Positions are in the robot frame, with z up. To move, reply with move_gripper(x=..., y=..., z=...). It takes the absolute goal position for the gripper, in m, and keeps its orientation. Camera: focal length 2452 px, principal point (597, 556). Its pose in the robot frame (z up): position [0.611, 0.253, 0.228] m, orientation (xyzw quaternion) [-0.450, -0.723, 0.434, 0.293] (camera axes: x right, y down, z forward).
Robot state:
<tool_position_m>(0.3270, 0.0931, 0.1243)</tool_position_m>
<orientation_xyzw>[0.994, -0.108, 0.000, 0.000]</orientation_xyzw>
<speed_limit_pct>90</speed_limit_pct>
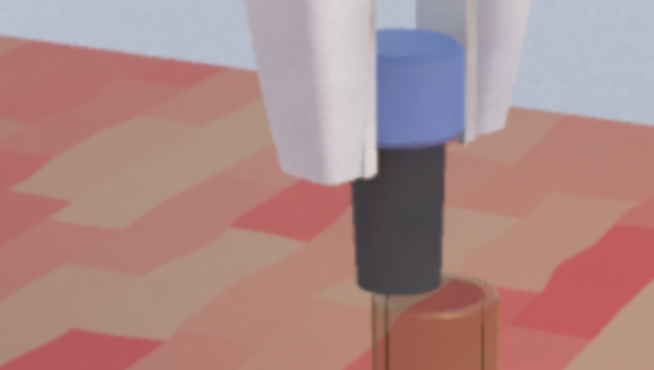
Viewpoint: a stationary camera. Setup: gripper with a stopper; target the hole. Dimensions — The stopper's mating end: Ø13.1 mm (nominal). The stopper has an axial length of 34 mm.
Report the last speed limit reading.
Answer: 90%

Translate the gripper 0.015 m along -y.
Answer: move_gripper(x=0.3270, y=0.0781, z=0.1243)

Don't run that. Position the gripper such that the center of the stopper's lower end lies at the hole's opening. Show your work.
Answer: Now at (0.3270, 0.0931, 0.1243)
Move by (-0.0057, 0.0026, -0.0029)
x: 0.3270 - 0.0057 = 0.3213
y: 0.0931 + 0.0026 = 0.0957
z: 0.1243 - 0.0029 = 0.1214
=> move_gripper(x=0.3213, y=0.0957, z=0.1214)
